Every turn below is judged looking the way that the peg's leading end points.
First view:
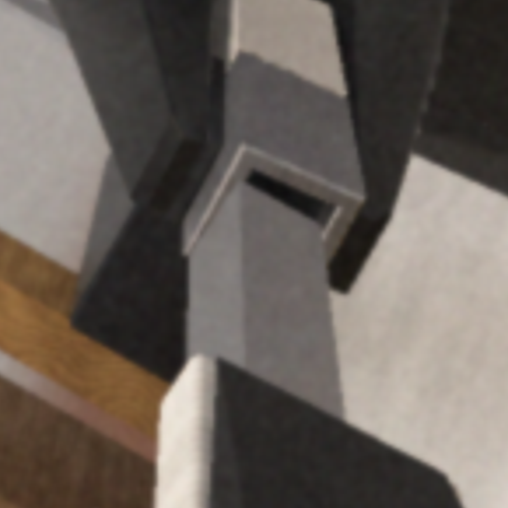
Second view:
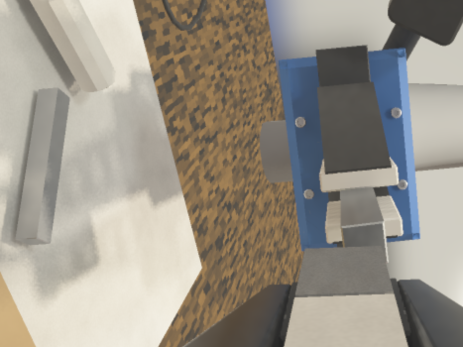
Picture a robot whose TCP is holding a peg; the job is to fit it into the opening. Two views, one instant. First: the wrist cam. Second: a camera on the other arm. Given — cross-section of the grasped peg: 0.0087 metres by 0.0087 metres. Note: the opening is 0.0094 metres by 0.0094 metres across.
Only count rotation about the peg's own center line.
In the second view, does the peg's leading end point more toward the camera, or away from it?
toward
